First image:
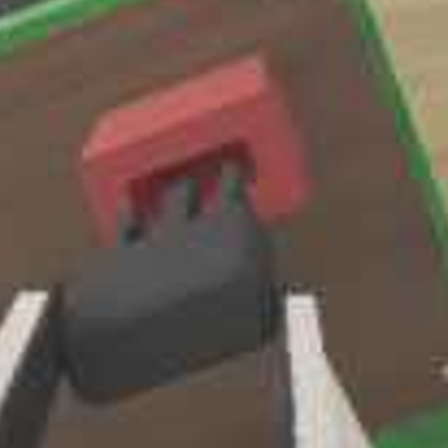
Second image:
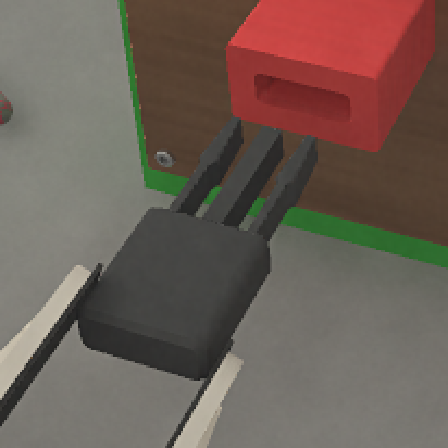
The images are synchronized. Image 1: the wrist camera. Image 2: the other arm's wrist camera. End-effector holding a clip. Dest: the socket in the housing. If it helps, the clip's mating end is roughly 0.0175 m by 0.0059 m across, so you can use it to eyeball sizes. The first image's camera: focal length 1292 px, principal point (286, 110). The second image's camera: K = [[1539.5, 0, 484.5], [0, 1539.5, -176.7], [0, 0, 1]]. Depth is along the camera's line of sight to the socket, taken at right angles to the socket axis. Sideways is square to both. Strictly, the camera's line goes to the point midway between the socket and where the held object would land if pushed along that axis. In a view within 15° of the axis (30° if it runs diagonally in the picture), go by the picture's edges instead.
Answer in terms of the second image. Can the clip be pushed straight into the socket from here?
Yes. It's lined up and straight, so push it straight in.

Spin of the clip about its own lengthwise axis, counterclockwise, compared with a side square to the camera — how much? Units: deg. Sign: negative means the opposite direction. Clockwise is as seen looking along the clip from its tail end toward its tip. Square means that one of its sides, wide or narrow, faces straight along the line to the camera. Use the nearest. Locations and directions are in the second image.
27.1

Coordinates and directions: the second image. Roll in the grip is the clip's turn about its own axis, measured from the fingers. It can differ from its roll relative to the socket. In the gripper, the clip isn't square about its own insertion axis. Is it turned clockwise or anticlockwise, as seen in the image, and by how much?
anticlockwise, 22.5°
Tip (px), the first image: (187, 202)
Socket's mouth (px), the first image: (192, 181)
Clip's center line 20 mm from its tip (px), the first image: (179, 251)
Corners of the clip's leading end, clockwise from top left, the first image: (124, 204), (234, 161), (251, 201), (141, 243)
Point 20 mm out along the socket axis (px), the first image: (186, 225)
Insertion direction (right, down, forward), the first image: [-0.03, -0.22, 0.98]
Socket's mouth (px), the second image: (302, 98)
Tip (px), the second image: (274, 139)
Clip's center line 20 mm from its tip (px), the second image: (221, 221)
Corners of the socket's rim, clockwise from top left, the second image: (253, 72), (350, 95), (351, 125), (256, 101)
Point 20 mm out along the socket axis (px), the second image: (253, 175)
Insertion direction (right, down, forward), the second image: [0.32, -0.50, 0.81]
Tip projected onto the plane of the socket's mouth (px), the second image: (301, 96)
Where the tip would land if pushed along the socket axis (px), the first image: (191, 179)
